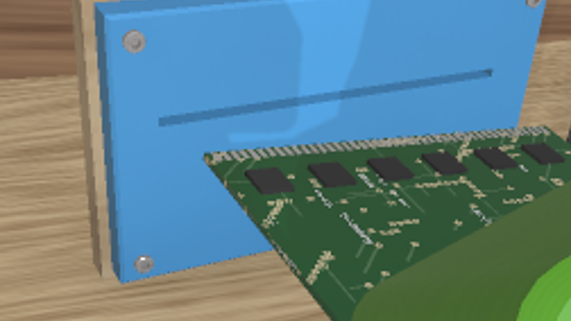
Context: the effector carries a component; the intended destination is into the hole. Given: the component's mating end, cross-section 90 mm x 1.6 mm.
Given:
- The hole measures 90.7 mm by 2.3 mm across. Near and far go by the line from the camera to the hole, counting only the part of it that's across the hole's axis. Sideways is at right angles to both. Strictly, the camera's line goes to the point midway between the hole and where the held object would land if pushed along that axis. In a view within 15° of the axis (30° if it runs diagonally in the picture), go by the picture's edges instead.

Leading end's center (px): (391, 140)
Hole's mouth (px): (340, 95)
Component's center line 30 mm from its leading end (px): (465, 208)
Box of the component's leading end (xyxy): [212, 125, 537, 158]
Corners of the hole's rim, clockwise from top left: (165, 116), (488, 69), (486, 77), (165, 126)
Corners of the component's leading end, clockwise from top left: (213, 151), (537, 125), (535, 131), (212, 158)
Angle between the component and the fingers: 41°
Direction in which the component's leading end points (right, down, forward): [-0.49, -0.59, 0.65]
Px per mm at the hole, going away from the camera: 3.3
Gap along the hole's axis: 24 mm
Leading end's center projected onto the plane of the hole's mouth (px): (340, 94)

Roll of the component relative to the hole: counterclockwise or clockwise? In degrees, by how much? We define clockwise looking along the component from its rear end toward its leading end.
Clockwise, 5°

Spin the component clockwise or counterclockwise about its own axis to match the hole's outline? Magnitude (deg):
Counterclockwise, 5°

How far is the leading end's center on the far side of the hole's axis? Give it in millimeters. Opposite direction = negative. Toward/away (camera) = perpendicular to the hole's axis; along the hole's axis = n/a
0

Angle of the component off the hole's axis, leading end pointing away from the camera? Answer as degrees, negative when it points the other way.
0

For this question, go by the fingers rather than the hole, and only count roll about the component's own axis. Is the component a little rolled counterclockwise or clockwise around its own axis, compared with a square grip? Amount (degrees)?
Clockwise, 24°

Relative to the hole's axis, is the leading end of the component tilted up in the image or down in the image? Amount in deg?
0°
